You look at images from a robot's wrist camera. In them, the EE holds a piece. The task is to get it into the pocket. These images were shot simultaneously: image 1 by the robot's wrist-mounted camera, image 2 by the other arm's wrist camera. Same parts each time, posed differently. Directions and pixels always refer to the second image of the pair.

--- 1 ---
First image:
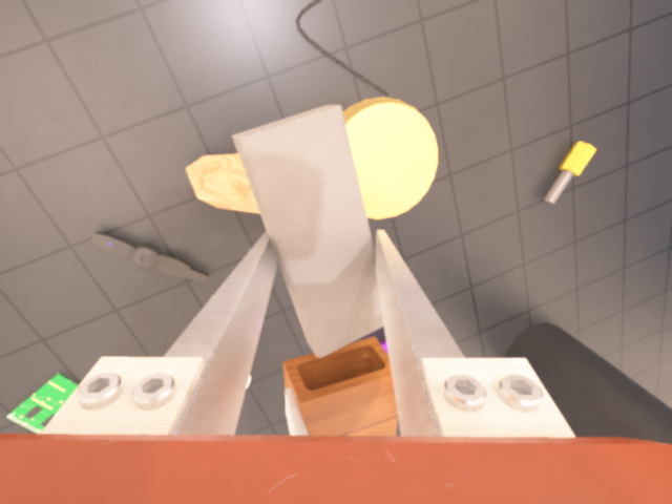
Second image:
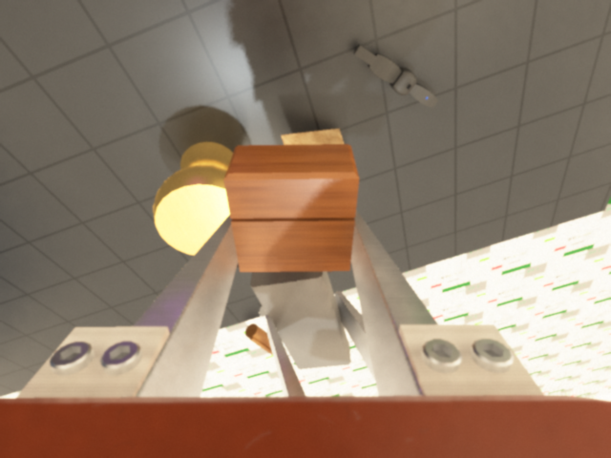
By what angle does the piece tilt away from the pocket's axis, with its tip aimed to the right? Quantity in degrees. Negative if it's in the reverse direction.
-14

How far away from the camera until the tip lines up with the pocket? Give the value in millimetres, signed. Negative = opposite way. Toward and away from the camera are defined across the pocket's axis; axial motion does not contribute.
-3.5

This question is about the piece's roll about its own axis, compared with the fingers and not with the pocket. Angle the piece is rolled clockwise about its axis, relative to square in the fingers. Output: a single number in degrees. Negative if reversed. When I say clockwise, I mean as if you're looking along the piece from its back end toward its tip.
-24

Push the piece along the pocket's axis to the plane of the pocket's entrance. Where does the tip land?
(284, 246)

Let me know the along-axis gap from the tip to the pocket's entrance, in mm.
13.8 mm

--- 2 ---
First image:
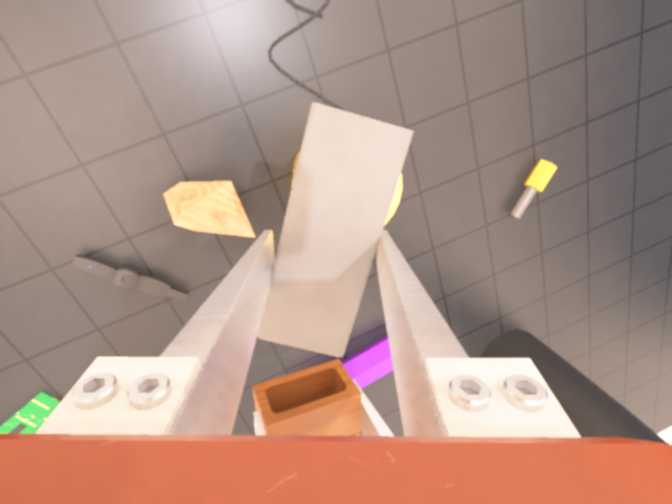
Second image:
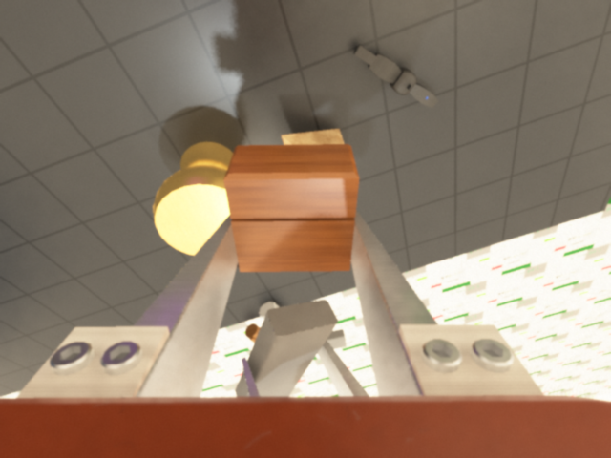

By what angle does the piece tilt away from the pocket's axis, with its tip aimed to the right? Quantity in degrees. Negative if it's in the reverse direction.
18

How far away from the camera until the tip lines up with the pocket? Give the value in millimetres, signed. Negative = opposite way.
6.8

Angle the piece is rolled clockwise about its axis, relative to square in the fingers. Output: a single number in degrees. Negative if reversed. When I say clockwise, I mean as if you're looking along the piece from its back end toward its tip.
-1

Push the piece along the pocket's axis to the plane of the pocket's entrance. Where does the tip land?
(302, 262)

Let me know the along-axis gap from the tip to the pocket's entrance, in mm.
33.1 mm

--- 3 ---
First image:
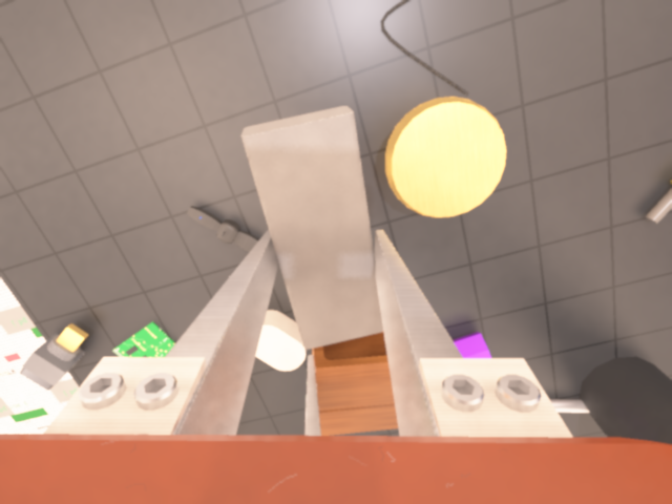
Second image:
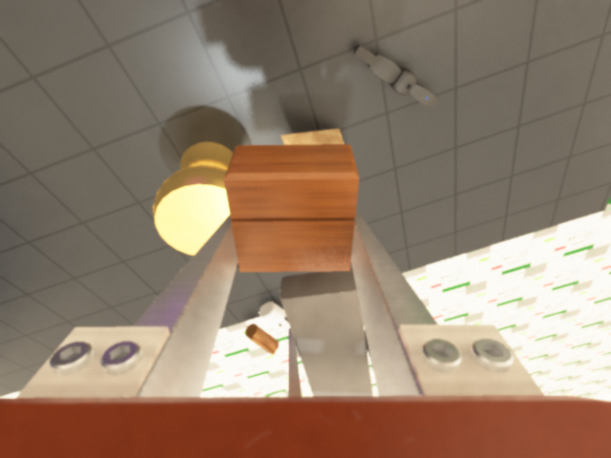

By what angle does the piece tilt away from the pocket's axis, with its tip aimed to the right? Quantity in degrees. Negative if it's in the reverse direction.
-10

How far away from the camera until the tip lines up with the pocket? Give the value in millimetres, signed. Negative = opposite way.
5.1

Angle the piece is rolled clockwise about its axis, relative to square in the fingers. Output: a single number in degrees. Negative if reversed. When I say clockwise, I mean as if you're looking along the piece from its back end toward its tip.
-8

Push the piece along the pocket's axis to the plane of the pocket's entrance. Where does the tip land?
(318, 259)

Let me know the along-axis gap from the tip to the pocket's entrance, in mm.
13.2 mm

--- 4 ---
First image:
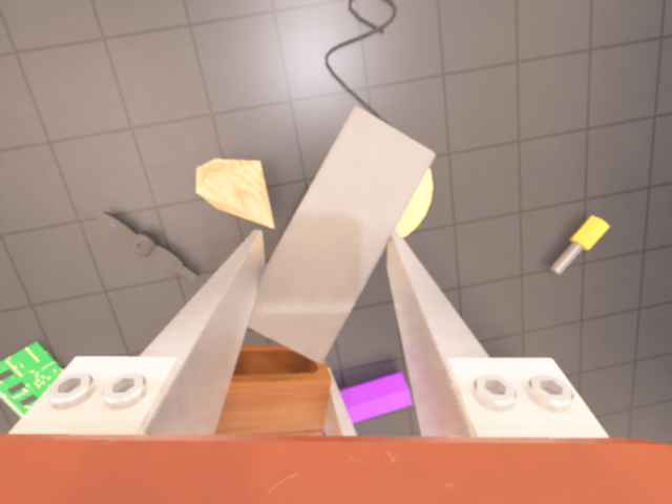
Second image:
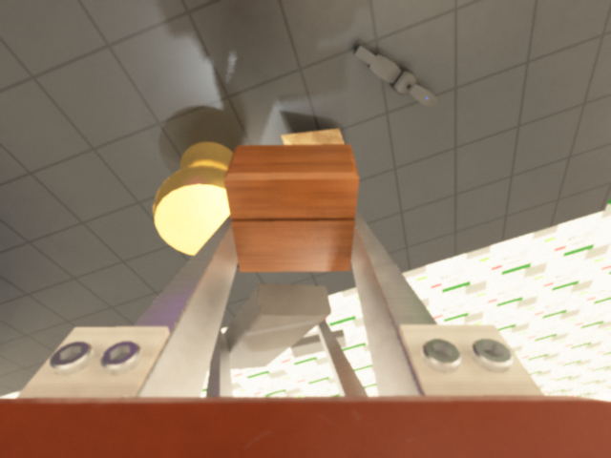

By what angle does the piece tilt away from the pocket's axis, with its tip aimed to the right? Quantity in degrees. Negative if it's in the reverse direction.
25

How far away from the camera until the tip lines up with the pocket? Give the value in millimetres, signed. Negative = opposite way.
10.5

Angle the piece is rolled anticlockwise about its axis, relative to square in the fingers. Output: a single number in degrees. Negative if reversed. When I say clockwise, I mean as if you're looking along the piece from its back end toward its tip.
8

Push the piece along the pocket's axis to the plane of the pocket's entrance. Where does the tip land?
(294, 269)

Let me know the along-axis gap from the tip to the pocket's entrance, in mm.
17.2 mm

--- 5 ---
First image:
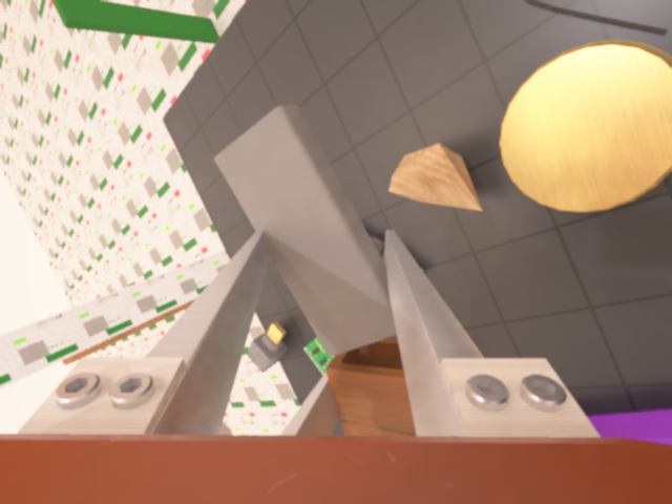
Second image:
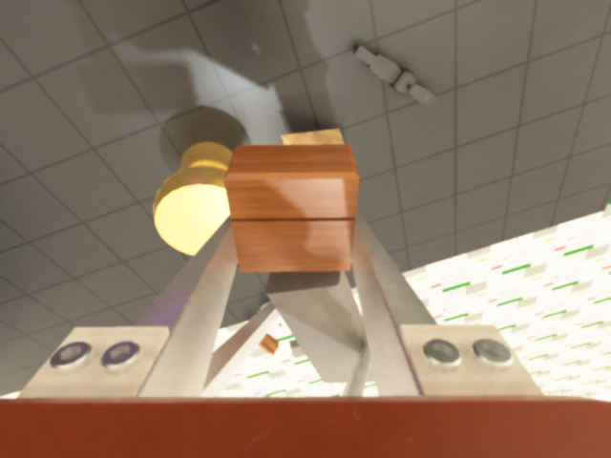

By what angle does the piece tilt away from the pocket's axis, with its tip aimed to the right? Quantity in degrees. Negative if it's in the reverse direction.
-19

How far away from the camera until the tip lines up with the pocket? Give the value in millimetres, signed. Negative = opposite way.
4.2

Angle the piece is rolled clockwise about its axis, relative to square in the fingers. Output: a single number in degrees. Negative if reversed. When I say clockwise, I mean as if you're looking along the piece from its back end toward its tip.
24

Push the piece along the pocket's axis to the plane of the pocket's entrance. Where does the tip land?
(302, 258)

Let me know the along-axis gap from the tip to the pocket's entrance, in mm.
10.6 mm
